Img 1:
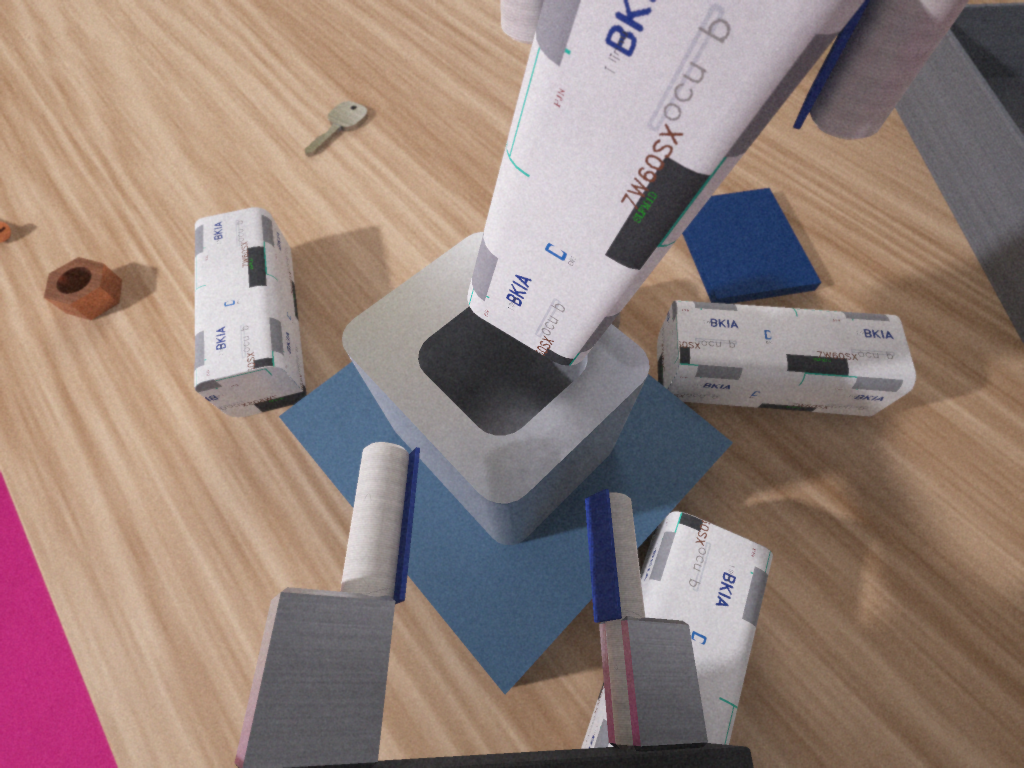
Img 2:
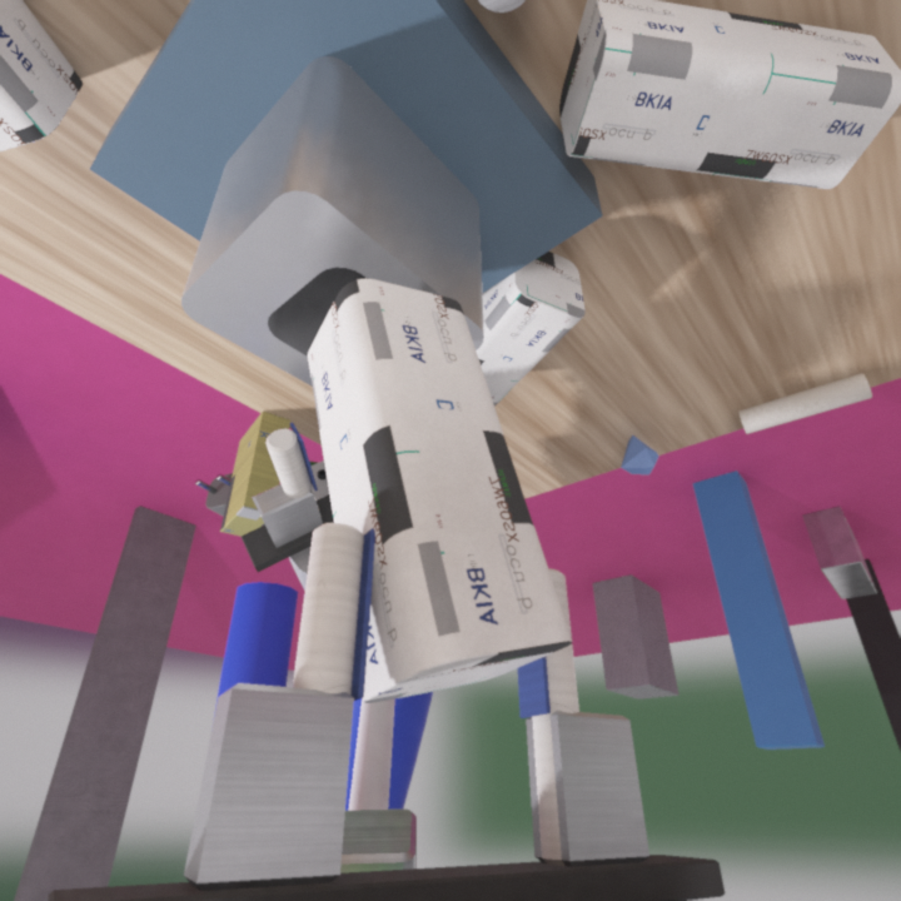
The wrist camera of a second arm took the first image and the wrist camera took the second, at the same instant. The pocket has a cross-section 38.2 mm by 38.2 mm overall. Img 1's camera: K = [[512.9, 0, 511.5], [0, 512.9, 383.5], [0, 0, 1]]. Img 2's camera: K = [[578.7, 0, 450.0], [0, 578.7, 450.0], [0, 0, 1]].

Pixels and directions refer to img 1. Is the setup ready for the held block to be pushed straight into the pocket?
No. Tilt the held block's tail end 14° left and 2° farther from the camera, pivoting on its tip. Twist it 18° clockwise, as seen from its tail end. Move the held block 11.9 mm left and 12.3 mm closer to the camera. Then push it straight in.
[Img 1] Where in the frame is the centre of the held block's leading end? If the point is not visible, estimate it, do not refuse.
(546, 293)
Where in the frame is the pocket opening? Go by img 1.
(502, 356)
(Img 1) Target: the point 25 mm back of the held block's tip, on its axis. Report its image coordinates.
(577, 231)
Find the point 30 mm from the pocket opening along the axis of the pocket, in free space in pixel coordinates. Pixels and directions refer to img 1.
(497, 290)
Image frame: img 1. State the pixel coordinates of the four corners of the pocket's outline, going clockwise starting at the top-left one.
(406, 355), (505, 278), (600, 357), (499, 448)
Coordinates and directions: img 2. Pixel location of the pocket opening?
(348, 329)
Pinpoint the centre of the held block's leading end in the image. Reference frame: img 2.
(384, 334)
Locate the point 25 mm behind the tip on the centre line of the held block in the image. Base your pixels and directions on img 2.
(403, 411)
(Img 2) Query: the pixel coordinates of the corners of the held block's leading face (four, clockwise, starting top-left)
(348, 272), (470, 302), (411, 380), (301, 364)
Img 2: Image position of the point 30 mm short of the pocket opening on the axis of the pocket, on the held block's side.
(338, 413)
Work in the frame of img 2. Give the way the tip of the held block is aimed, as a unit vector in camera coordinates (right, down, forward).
[-0.24, -0.86, 0.46]
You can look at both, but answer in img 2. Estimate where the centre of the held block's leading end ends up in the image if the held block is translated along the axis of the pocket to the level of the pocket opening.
(387, 300)
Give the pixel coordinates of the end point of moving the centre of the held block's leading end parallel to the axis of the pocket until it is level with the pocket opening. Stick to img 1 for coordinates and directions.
(544, 319)
